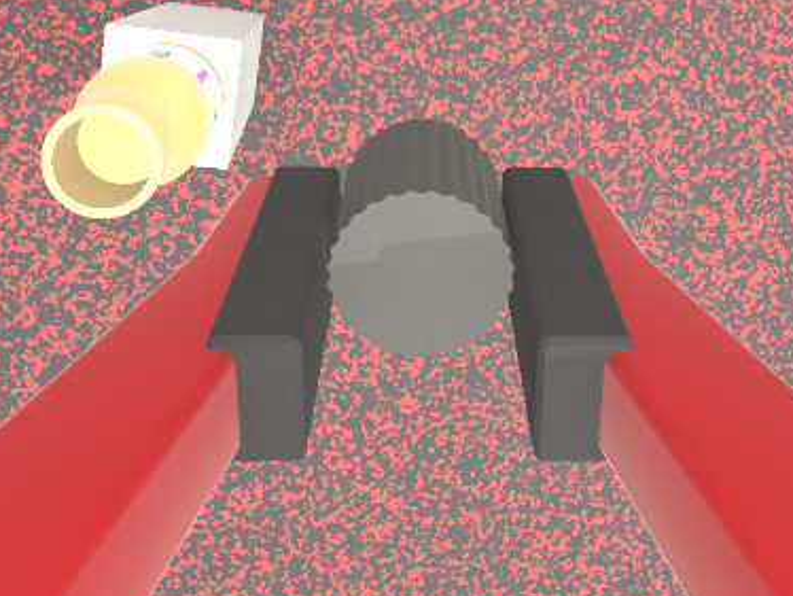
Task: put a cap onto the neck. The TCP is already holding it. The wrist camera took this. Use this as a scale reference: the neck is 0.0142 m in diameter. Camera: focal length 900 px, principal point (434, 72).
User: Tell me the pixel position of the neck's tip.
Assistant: (101, 162)
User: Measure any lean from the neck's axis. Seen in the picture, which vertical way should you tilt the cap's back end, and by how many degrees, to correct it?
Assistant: Up, 9°
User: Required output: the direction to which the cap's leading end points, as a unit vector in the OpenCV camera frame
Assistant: [-0.01, -0.29, 0.96]
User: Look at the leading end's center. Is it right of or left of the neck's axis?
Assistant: right
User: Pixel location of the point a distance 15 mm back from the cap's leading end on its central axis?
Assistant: (421, 248)
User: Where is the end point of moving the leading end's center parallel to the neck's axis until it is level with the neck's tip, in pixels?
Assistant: (419, 184)
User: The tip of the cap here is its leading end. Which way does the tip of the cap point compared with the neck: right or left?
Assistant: Right
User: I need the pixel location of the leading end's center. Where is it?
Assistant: (421, 190)
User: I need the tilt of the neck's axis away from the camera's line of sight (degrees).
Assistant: 18
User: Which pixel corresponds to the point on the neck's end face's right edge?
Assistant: (162, 160)
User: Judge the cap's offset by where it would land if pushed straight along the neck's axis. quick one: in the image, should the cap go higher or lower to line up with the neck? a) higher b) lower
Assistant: a
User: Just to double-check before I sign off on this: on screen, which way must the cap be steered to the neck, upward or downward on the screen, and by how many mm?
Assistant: Upward, 4.1 mm
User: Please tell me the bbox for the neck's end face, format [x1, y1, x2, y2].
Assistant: [40, 104, 162, 219]
